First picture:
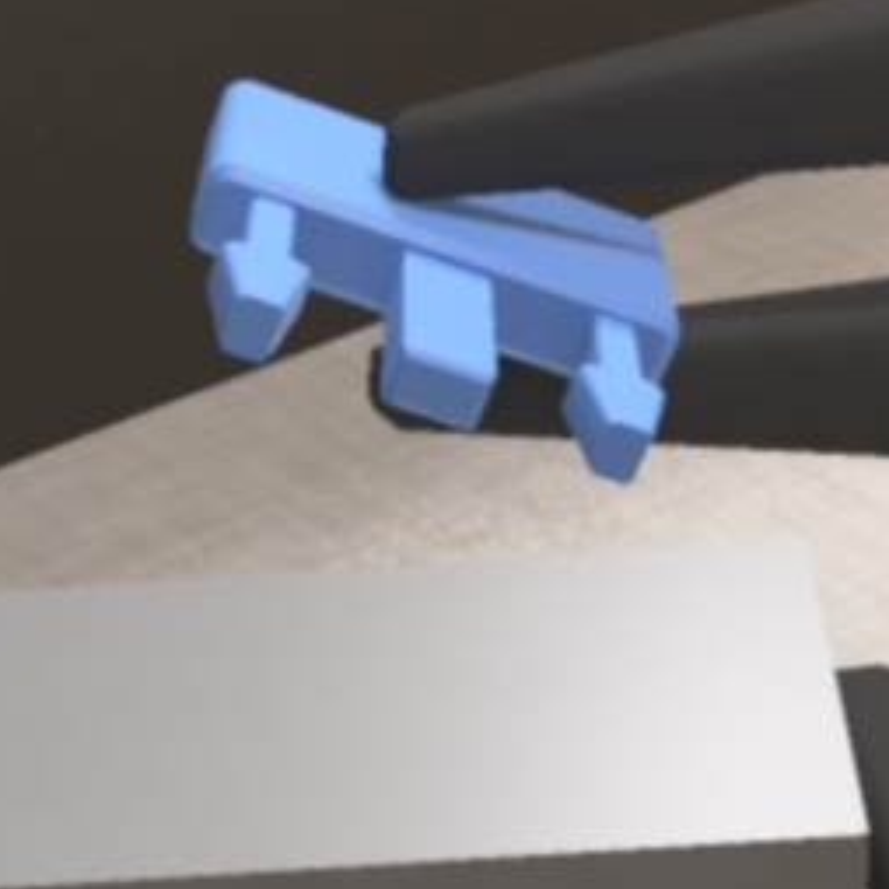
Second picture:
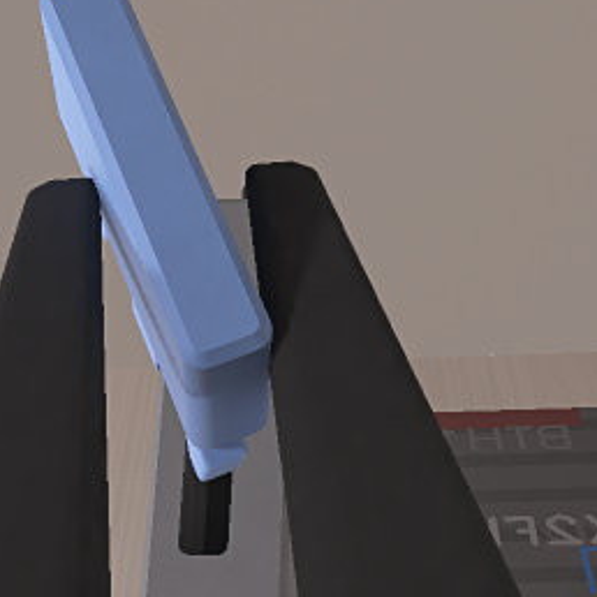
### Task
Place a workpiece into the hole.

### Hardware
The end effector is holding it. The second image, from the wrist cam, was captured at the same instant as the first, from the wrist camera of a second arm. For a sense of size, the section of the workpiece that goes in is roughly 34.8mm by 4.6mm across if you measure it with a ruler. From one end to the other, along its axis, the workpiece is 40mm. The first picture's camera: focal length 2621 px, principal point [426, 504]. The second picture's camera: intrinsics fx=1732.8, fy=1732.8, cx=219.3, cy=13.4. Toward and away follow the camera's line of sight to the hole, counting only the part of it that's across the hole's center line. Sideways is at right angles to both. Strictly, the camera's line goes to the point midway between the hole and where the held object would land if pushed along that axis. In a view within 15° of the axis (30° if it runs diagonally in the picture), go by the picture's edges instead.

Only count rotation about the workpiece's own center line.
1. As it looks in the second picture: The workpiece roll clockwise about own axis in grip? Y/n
no

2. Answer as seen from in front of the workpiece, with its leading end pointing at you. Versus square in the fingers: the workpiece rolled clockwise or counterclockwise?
clockwise
